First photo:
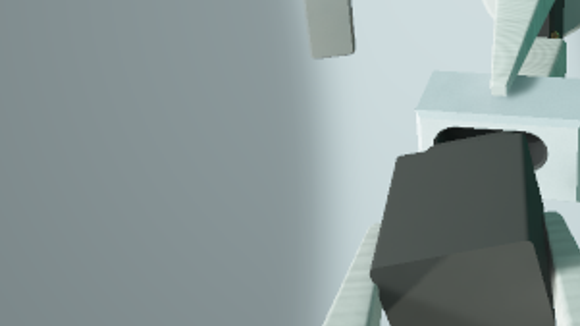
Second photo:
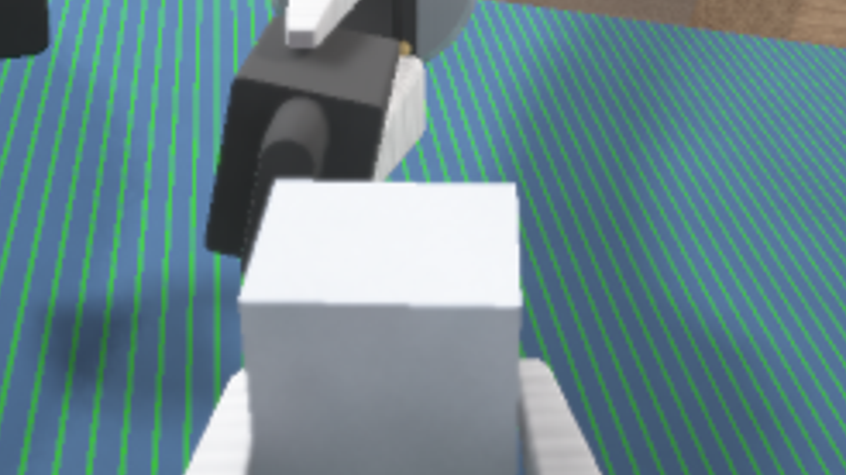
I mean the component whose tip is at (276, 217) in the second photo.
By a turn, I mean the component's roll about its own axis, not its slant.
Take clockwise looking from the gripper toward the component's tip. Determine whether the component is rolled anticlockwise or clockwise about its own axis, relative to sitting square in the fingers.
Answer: Anticlockwise
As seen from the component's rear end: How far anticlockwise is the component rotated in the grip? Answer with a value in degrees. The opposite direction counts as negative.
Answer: 12
